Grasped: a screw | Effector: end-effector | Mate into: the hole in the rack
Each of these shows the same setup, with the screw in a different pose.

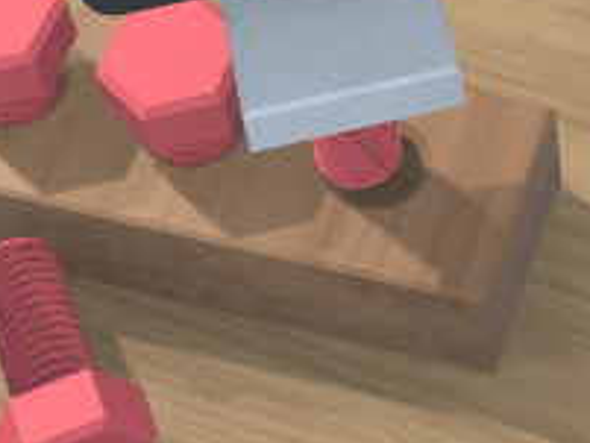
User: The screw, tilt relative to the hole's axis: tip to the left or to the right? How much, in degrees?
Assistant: 0 degrees

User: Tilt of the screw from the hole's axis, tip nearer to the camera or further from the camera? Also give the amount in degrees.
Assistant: 0 degrees

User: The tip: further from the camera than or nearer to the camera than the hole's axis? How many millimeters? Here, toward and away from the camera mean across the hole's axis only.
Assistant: 0.2 mm nearer
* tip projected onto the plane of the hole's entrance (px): (362, 167)

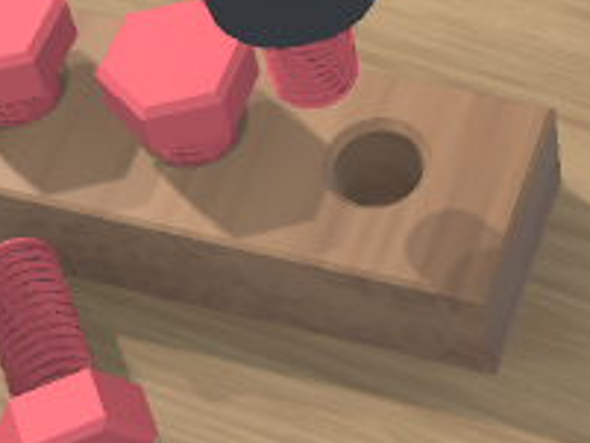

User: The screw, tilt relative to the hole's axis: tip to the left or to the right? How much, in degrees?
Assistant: 0 degrees

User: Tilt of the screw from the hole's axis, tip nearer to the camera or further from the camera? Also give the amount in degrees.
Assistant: 3 degrees further
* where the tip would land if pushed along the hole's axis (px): (335, 166)

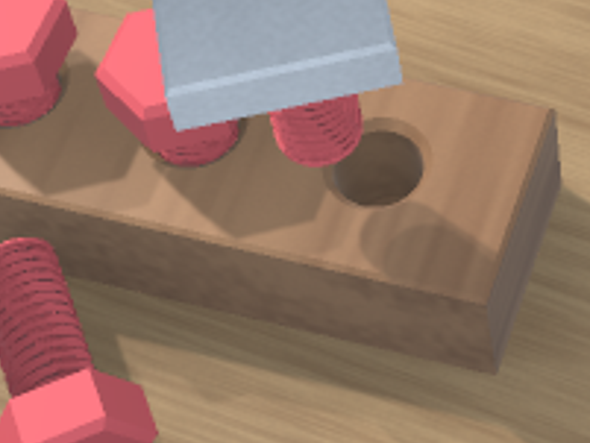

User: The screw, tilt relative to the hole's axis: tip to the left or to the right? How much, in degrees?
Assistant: 0 degrees

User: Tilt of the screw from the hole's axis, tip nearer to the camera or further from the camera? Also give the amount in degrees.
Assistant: 1 degree further

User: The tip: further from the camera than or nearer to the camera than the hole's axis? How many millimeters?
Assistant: 2.4 mm nearer
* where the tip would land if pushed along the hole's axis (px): (332, 187)

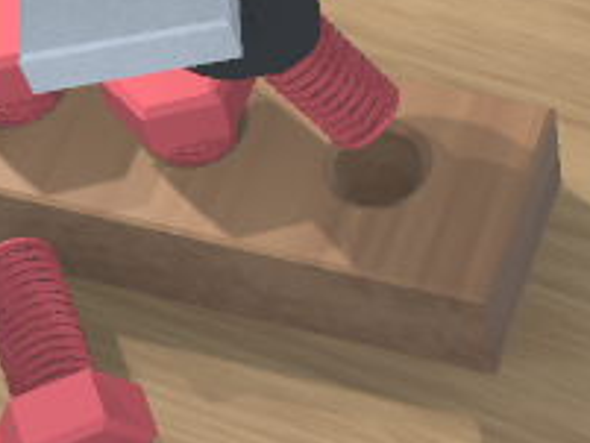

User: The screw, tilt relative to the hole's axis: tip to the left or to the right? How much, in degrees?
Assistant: 29 degrees right

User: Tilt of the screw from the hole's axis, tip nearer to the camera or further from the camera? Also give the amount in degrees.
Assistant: 18 degrees nearer

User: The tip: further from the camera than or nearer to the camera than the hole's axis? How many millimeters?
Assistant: 4.5 mm further
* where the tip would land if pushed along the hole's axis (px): (372, 137)

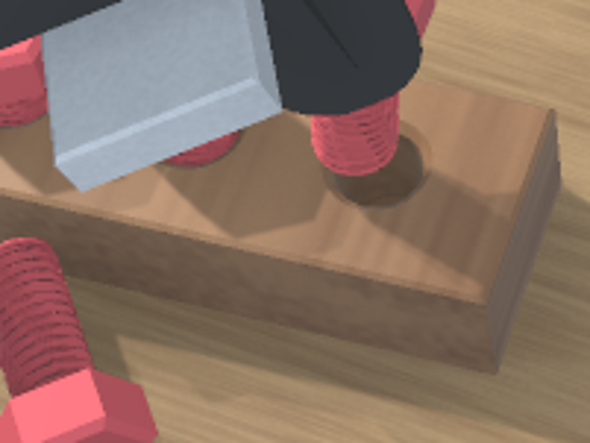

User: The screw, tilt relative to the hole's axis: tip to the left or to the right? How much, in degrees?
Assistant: 6 degrees left

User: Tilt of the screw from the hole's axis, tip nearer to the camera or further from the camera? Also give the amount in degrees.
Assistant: 1 degree nearer

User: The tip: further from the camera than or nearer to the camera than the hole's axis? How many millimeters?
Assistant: 0.2 mm nearer
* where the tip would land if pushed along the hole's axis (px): (360, 168)
